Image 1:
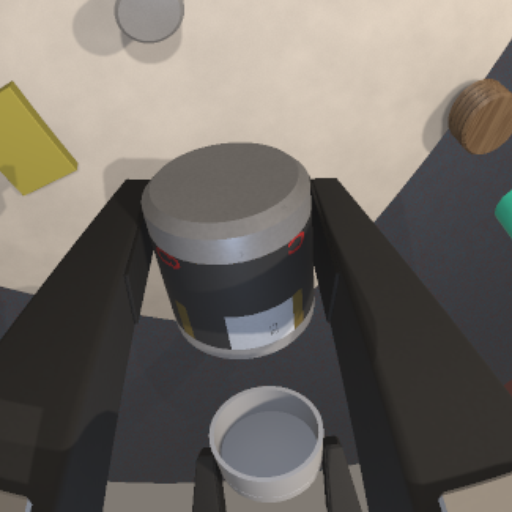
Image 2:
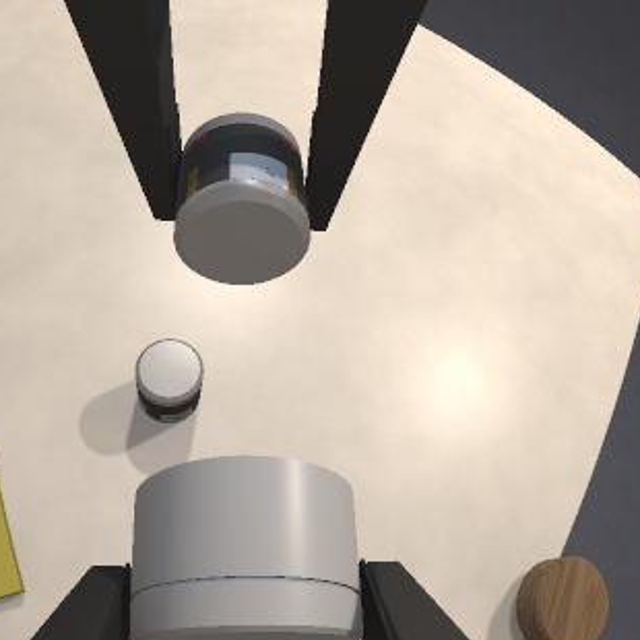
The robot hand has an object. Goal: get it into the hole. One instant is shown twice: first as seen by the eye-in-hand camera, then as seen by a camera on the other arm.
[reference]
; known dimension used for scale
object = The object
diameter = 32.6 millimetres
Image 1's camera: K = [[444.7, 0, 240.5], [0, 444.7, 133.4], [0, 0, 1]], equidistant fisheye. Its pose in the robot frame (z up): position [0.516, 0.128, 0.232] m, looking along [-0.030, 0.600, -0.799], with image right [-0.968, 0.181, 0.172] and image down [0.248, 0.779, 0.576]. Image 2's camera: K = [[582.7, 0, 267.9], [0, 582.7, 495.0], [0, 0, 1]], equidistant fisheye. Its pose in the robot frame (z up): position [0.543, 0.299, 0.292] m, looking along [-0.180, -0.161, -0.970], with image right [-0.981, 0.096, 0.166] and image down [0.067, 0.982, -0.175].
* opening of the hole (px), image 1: (265, 431)
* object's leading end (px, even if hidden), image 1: (245, 309)
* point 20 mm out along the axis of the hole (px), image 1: (261, 404)
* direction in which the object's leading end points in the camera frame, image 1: [0.12, 0.90, 0.43]
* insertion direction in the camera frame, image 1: [0.11, 0.90, 0.43]
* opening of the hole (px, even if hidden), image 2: (244, 501)
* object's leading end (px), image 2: (242, 245)
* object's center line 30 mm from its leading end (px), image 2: (241, 171)
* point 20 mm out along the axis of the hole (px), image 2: (242, 404)
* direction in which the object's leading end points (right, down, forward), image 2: [0.03, 0.93, -0.36]
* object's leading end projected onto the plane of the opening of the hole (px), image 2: (244, 504)
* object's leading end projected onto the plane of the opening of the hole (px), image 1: (265, 428)
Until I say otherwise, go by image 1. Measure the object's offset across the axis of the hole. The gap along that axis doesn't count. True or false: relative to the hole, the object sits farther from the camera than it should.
True
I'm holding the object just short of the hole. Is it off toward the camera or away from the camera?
It's off away from the camera.
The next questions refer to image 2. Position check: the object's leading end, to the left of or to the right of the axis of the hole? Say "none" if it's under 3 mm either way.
none
